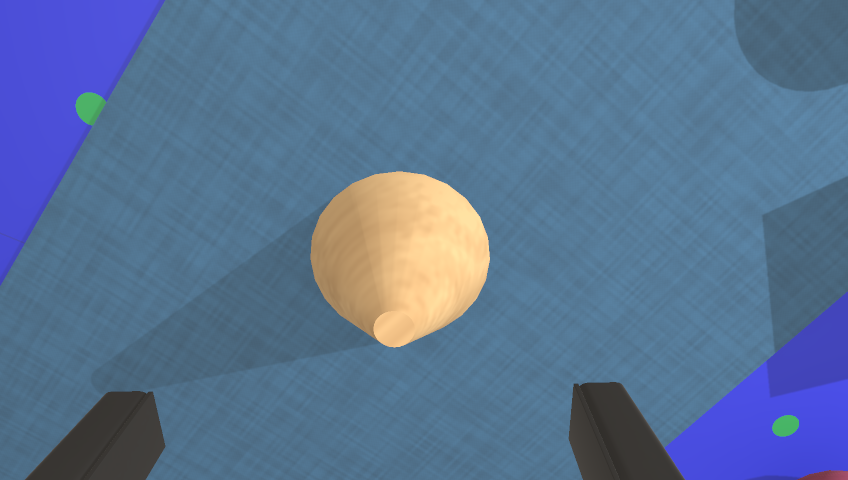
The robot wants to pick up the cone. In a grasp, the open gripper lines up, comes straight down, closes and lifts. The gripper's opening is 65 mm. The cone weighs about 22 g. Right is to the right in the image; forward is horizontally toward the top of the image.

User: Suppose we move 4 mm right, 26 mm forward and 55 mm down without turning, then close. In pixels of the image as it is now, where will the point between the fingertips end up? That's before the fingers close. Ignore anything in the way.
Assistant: (401, 167)

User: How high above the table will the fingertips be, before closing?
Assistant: 26 mm

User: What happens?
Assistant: The fingers miss it, and close on air.

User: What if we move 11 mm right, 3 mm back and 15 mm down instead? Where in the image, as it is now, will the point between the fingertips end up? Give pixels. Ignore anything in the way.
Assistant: (434, 372)

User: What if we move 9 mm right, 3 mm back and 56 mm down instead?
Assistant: (421, 279)

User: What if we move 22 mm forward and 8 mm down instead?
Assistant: (364, 269)

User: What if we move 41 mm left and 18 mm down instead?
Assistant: (154, 352)

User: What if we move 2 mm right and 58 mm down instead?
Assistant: (393, 267)

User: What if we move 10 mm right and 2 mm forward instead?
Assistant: (426, 402)
